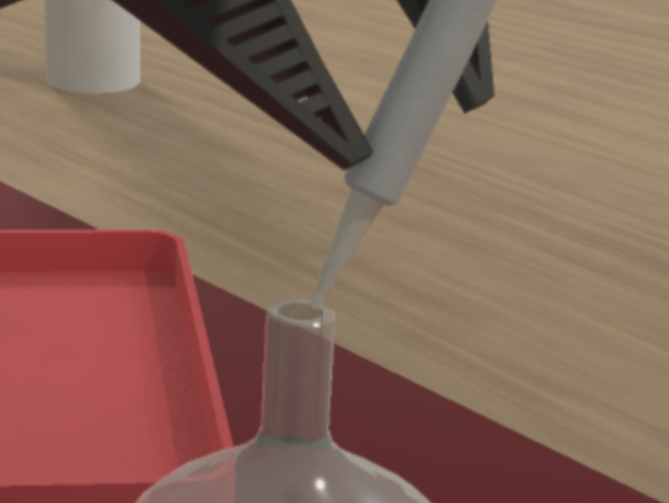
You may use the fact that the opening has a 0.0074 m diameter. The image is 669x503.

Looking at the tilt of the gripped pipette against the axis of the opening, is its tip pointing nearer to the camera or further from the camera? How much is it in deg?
15 degrees nearer
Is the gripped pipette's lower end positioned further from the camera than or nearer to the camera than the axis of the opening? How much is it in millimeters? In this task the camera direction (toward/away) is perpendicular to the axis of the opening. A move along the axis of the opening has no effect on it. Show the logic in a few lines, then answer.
Tip at (313, 307), opening at (300, 311)
Gap along the axis ≈ 1.9 mm
Pushed straight in, it lands at (312, 318)
Its miss has a component of 6.3 px nearer to the camera
Scale that way ≈ 2.33 px/mm
Offset = 6.3 / 2.33 = 2.7 mm
Answer: 2.7 mm nearer
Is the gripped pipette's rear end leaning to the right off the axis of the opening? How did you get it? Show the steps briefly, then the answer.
Tip at (313, 307)
50 mm back along its center line: (448, 31)
If it were straight, that would be at (329, 7)
The difference has a component of 123.0 px to the right
At about 6.35 px/mm, that's 123.0 / 6.35 = 19.4 mm
Its rear end leans asin(19.4 / 50) = 23° that way, so its tip points to the left
Answer: Yes
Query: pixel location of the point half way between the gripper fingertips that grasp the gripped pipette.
(420, 132)
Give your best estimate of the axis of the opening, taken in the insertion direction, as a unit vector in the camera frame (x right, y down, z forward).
[-0.03, 0.95, 0.31]
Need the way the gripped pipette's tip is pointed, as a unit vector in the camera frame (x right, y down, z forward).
[-0.43, 0.90, 0.08]
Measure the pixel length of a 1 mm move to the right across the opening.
6.0
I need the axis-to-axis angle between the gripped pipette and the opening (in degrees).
27
